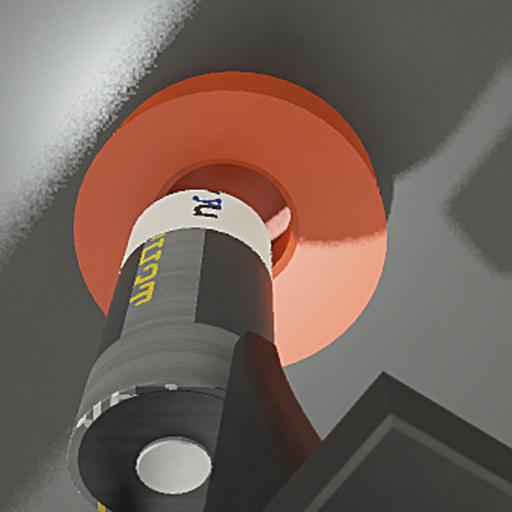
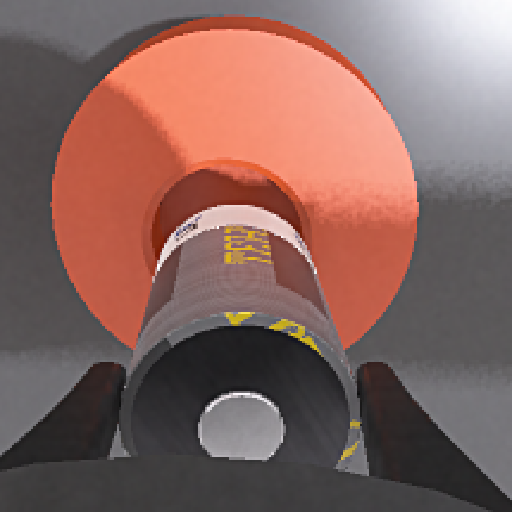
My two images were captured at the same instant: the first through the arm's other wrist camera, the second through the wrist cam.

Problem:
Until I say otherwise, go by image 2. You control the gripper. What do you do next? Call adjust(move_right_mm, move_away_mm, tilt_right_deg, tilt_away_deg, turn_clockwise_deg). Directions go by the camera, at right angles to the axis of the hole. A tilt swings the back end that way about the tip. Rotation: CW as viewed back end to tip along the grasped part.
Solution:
adjust(-2.8, -3.2, -2, 7, 0)
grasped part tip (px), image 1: (201, 250)
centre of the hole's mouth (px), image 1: (224, 228)
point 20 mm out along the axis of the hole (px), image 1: (215, 266)
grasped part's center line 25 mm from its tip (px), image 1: (192, 317)
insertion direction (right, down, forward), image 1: [-0.04, -0.32, 0.95]
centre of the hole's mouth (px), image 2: (227, 244)
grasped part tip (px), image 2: (235, 283)
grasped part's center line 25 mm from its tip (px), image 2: (237, 328)
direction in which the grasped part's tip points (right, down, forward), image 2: [-0.06, -0.45, 0.89]
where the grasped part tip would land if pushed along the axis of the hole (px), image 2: (238, 259)
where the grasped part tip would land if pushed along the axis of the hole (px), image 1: (207, 228)
